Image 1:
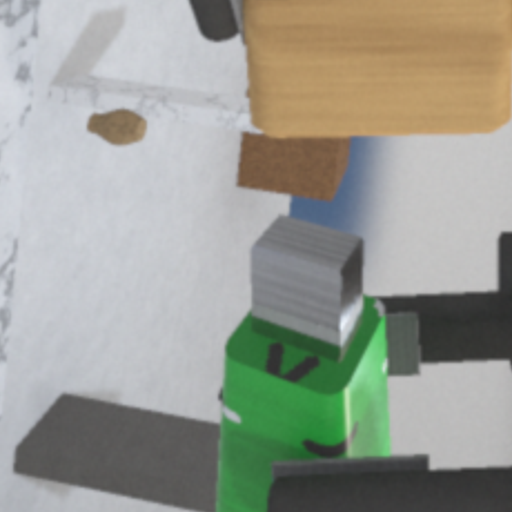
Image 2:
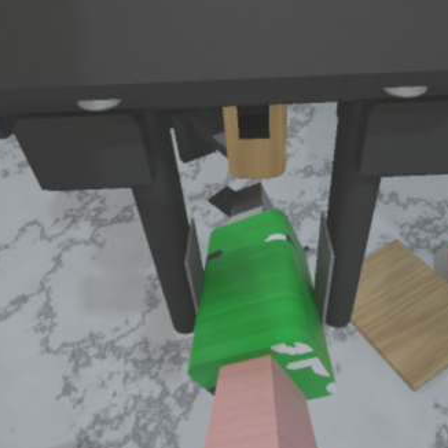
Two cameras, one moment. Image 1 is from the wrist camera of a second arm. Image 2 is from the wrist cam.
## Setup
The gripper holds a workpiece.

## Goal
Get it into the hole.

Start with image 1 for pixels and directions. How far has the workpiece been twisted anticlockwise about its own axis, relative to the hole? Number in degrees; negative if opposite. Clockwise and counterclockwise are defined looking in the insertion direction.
21.4
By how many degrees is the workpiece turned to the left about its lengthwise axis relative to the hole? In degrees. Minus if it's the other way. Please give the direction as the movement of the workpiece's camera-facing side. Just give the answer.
21.4
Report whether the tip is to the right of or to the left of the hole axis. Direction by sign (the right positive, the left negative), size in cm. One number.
-1.72
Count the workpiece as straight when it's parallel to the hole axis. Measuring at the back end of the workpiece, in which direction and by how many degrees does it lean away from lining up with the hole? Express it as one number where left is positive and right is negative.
+2.6°
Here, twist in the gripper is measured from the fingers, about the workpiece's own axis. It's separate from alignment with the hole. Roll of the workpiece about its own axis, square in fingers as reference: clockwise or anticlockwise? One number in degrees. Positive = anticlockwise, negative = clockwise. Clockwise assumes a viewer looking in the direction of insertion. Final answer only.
21.4
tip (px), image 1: [307, 240]
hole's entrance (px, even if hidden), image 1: [413, 111]
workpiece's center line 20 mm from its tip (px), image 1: [307, 343]
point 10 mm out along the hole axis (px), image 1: [413, 169]
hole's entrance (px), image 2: [253, 113]
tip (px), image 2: [257, 206]
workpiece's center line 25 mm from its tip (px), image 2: [260, 270]
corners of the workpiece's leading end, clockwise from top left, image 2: [232, 192], [260, 181], [280, 219], [254, 227]
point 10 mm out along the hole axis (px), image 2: [253, 129]
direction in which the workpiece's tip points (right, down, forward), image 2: [-0.04, -0.78, 0.63]
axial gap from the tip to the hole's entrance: 2.25 cm
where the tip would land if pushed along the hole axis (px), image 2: [255, 164]
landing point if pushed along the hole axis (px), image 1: [301, 113]
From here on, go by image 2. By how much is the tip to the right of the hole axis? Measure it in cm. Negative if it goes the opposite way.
0.00
